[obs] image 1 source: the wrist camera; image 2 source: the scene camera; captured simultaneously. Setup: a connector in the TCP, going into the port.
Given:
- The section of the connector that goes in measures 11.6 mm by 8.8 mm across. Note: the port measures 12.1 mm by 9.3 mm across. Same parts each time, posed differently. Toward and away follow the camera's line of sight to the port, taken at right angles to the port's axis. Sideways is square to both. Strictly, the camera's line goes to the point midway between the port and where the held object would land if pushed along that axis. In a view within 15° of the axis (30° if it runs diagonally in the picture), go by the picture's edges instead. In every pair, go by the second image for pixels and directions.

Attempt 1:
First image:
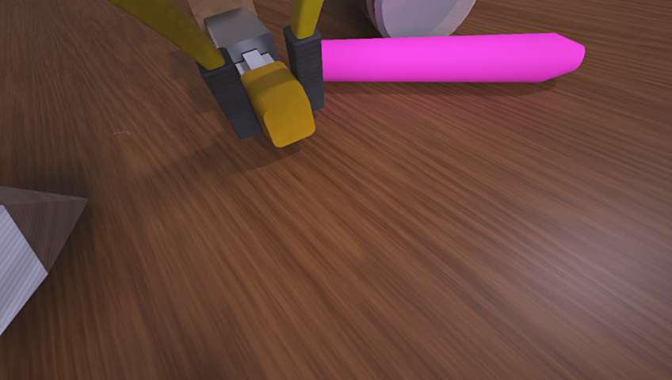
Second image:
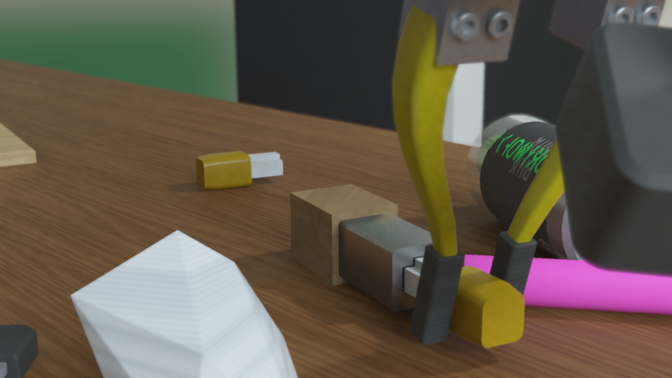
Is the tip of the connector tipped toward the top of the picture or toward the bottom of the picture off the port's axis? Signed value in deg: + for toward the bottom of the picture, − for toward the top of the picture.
0
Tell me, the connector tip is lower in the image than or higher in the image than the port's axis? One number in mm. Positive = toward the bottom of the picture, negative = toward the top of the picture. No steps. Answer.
-0.1
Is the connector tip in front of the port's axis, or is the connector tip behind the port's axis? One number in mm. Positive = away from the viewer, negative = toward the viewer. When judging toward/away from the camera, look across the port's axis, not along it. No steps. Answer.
-0.1
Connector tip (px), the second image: [422, 276]
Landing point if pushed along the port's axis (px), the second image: [421, 275]
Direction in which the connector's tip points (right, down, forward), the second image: [-0.46, -0.22, 0.86]

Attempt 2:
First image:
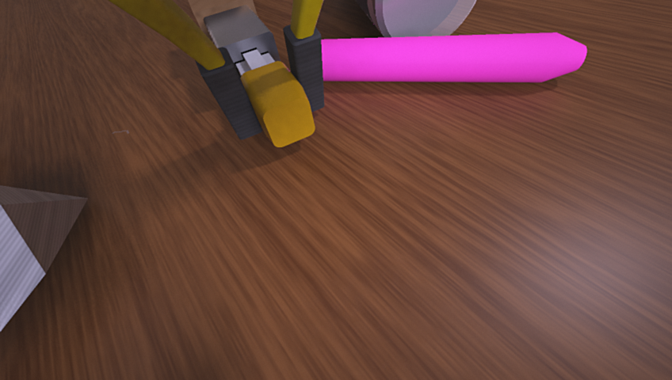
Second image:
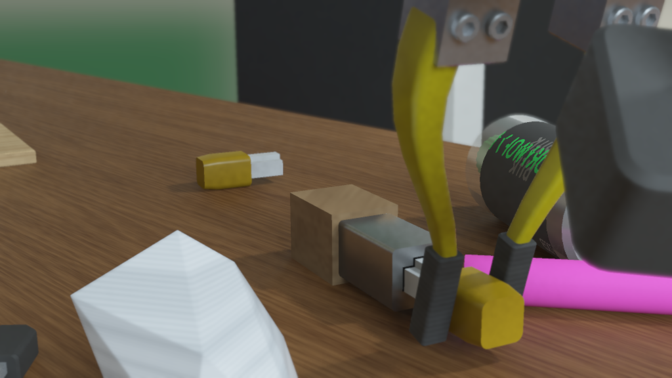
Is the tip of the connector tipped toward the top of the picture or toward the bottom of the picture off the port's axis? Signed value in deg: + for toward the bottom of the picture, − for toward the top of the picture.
0
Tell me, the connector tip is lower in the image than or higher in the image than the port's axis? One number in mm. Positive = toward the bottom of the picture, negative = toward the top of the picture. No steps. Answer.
0.1
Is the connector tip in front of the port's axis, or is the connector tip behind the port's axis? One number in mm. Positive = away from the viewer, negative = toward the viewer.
0.2
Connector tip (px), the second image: [421, 276]
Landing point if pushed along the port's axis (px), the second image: [421, 276]
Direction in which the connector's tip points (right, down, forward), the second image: [-0.46, -0.22, 0.86]

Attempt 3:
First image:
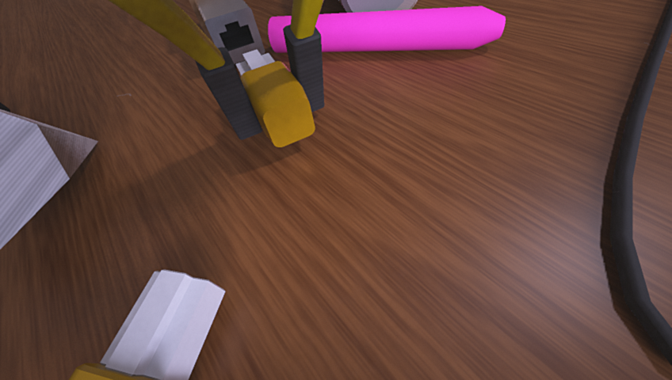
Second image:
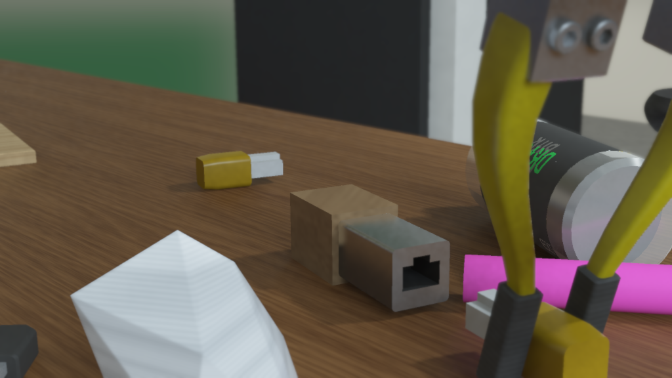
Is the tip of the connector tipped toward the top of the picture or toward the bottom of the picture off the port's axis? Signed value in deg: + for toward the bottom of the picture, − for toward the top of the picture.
0
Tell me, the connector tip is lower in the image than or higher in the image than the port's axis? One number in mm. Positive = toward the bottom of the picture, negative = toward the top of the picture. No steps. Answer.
0.0
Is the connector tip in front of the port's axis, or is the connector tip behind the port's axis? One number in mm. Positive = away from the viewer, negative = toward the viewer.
0.0
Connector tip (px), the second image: [484, 311]
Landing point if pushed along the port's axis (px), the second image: [421, 275]
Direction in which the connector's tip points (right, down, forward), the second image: [-0.46, -0.22, 0.86]

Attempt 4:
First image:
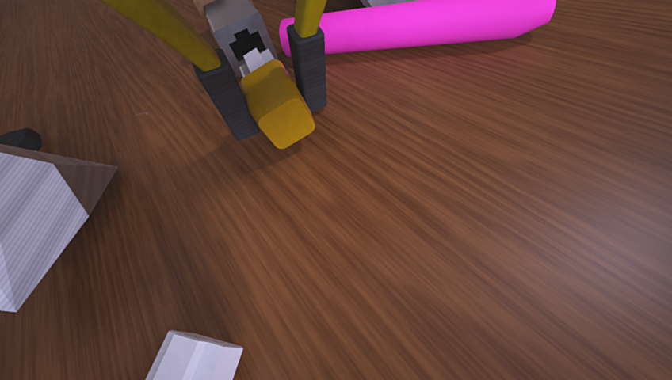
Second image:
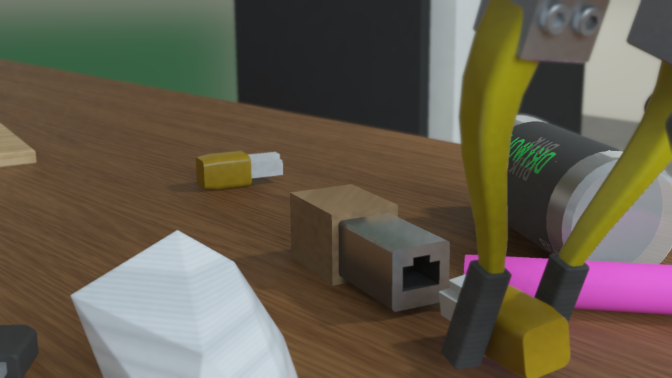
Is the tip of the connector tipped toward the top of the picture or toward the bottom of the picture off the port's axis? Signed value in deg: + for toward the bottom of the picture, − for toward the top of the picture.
-1
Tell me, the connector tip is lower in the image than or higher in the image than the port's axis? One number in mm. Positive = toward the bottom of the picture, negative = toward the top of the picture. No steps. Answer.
0.0
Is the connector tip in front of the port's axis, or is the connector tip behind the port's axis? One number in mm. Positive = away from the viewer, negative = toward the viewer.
0.1
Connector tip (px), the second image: [458, 296]
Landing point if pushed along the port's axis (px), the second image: [421, 275]
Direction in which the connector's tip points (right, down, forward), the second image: [-0.43, -0.22, 0.87]

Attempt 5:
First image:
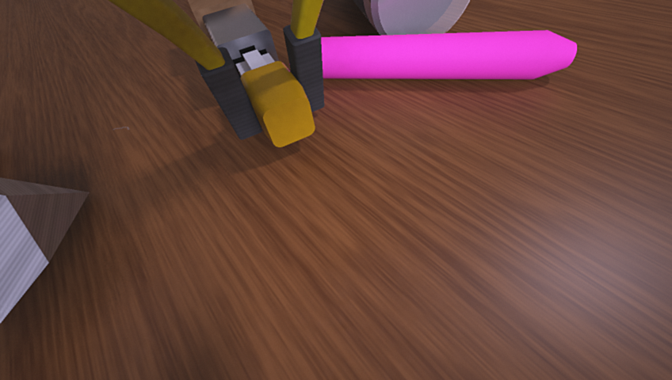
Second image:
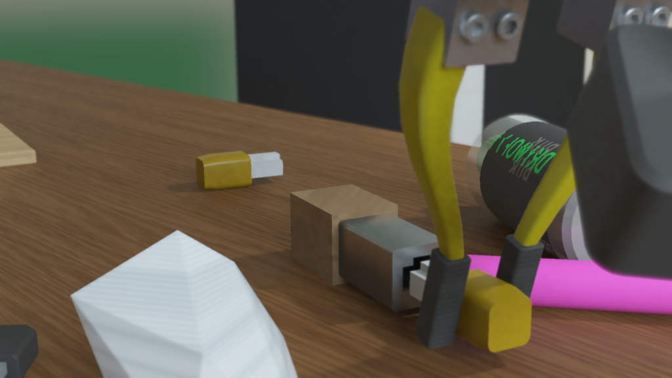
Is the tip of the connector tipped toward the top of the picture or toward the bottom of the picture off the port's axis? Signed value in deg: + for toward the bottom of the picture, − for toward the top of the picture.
0
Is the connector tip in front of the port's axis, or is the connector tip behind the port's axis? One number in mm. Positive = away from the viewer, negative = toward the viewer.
0.2
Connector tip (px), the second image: [427, 279]
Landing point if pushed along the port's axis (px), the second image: [421, 276]
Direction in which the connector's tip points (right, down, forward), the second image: [-0.46, -0.21, 0.86]
